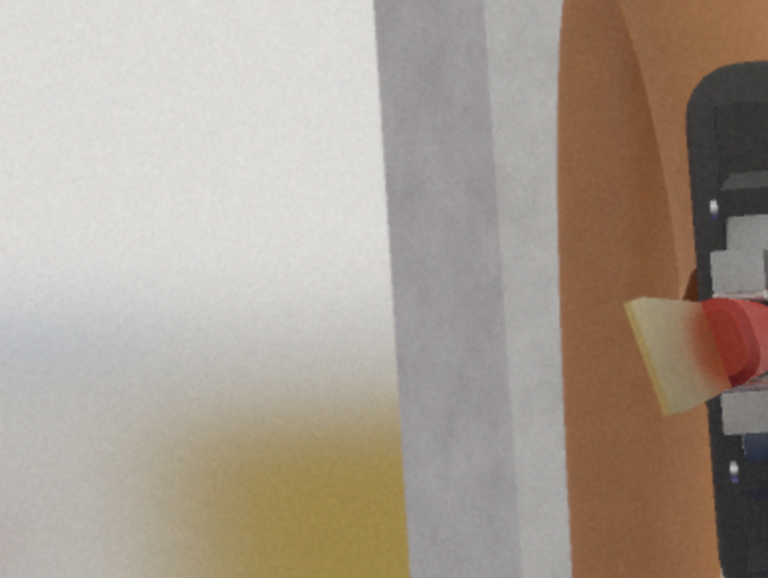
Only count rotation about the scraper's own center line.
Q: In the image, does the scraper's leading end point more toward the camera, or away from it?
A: Toward
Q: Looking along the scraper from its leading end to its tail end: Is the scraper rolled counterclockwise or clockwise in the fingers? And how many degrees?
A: Counterclockwise, 16°
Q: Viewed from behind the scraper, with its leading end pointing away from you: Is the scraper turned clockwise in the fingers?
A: Yes
